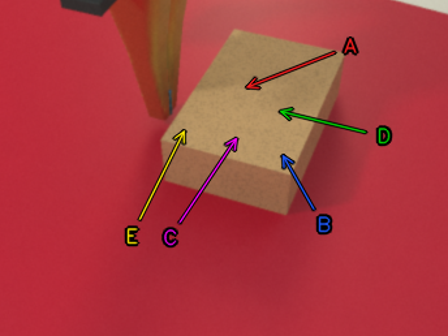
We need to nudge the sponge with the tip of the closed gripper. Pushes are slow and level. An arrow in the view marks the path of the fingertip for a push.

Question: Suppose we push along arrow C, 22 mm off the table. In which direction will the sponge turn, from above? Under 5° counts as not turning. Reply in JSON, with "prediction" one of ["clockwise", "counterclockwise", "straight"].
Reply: {"prediction": "straight"}
